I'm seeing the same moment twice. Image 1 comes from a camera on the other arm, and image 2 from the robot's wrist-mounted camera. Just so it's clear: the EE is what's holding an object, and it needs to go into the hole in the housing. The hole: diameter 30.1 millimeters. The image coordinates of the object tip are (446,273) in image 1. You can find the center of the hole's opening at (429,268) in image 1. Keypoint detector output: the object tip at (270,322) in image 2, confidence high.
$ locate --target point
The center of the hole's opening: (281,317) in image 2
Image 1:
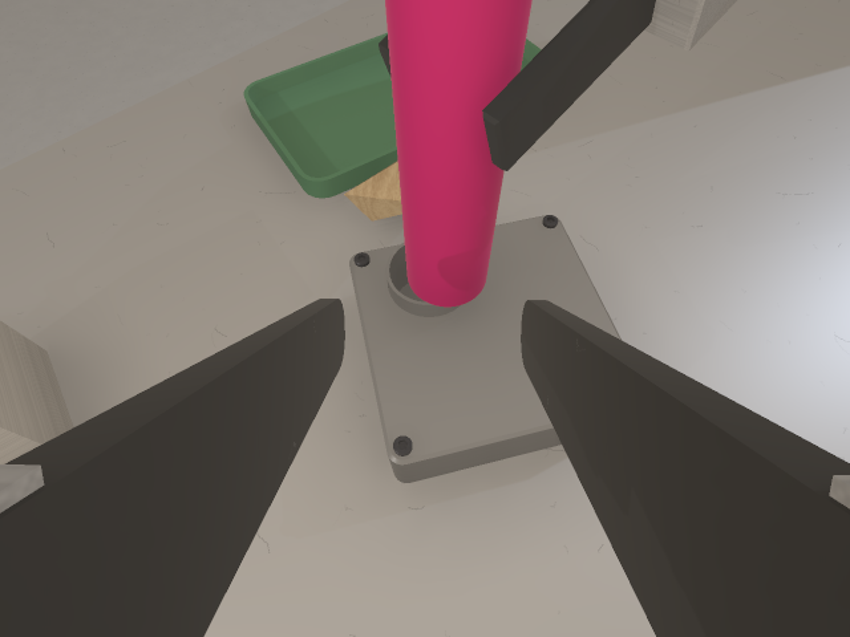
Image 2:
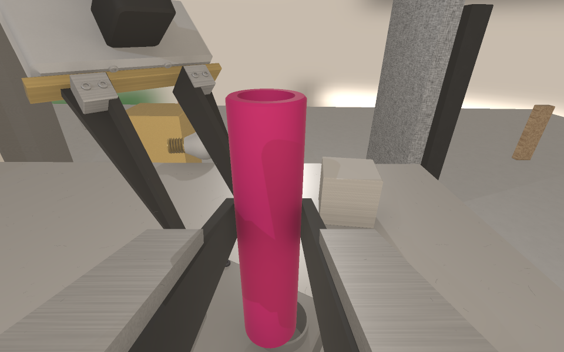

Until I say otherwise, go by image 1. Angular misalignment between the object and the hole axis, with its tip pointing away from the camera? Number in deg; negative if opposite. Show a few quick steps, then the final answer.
Tip at (446,273)
50 mm back along its center line: (451,170)
If it were straight, that would be at (450,169)
The difference has a component of 0.9 px nearer to the camera
At about 2.47 px/mm, that's 0.9 / 2.47 = 0.4 mm
Its top leans asin(0.4 / 50) = 0° that way
So: 0
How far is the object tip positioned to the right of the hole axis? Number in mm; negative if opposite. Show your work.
Tip at (446,273), hole at (429,268)
Gap along the axis ≈ 0.3 mm
Pushed straight in, it lands at (446,273)
Its miss has a component of 17.9 px to the right
Scale that way ≈ 2.66 px/mm
Offset = 17.9 / 2.66 = 6.7 mm
So: 6.7
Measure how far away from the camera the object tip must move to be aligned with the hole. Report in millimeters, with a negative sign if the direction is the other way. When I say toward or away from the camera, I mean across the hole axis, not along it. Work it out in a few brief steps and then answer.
Image 1: tip at (446,273), hole at (429,268)
Image 2: tip at (270,322), hole at (281,317)
Let g be the gap along the axis, d the offset away from image 1's camera, and s the offset to the right in image 1
s ≈ 6.7 mm
In image 1 it looks -1.8 mm out along the axis: 0.6 g + 0.8 d - 0.02 s = -1.8
In image 2 it looks -2.7 mm out along the axis: 0.58 g - 0.55 d - 0.61 s = -2.7
Solving: g = 0.2 mm, d = -2.3 mm
So: 2.3
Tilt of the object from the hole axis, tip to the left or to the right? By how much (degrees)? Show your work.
Tip at (446,273)
50 mm back along its center line: (451,170)
If it were straight, that would be at (450,169)
The difference has a component of 1.1 px to the right
At about 3.51 px/mm, that's 1.1 / 3.51 = 0.3 mm
Its top leans asin(0.3 / 50) = 0° that way
So: 0°
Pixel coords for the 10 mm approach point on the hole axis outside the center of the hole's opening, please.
(428,252)
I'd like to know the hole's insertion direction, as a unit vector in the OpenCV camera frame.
[0.02, 0.51, 0.86]
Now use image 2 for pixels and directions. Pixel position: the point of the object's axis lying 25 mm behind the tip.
(270,292)
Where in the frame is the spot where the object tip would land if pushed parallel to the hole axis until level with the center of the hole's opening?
(270,322)
